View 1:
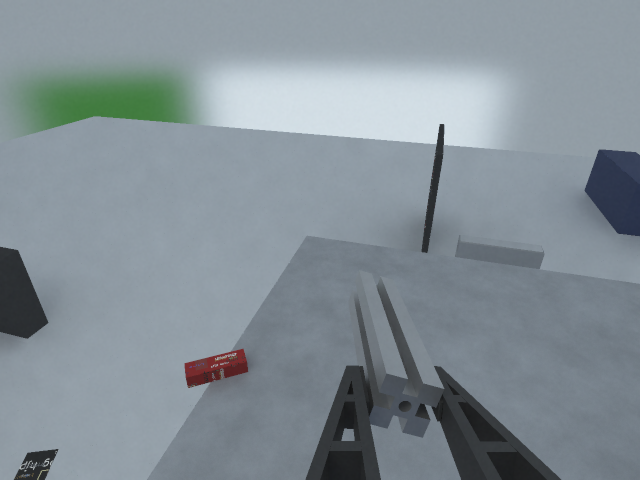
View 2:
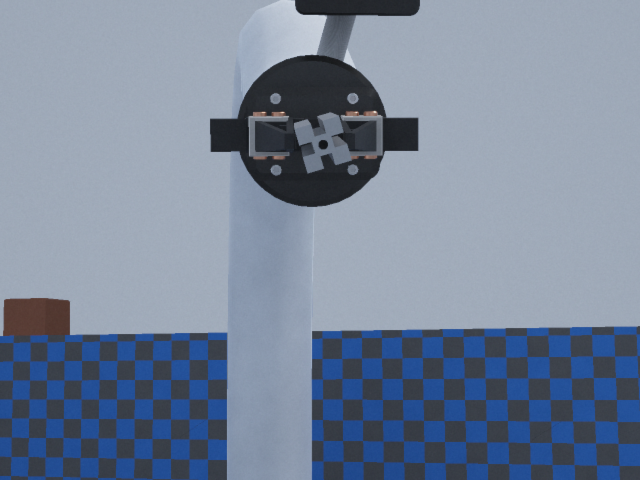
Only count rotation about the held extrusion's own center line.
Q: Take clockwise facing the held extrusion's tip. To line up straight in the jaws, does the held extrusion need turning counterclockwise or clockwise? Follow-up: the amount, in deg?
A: Clockwise, 16 deg
